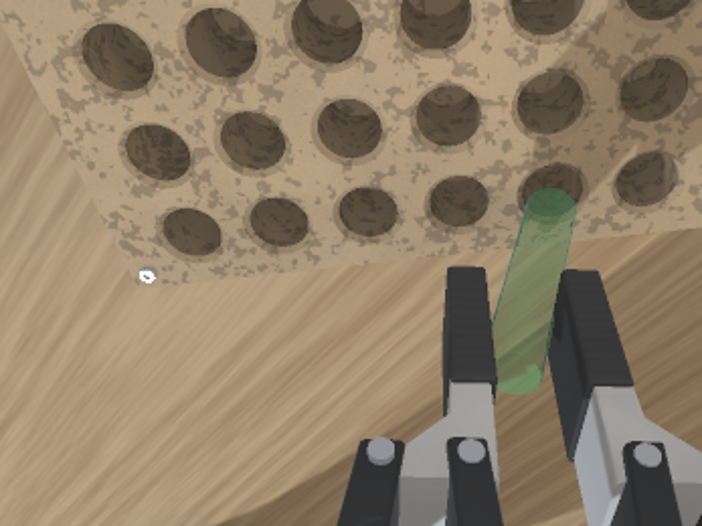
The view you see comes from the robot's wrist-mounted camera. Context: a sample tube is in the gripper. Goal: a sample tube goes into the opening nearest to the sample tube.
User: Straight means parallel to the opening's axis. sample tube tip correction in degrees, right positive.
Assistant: -17

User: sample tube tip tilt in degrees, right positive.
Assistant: 17

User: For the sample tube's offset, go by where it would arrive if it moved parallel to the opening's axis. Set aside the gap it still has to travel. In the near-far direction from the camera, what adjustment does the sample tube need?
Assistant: Move it nearer the camera.

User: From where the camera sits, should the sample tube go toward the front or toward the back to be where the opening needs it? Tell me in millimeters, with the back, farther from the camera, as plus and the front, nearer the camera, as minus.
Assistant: -2.6 mm

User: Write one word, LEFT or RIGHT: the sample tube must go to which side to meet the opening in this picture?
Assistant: RIGHT

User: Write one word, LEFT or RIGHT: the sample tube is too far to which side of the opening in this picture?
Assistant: LEFT
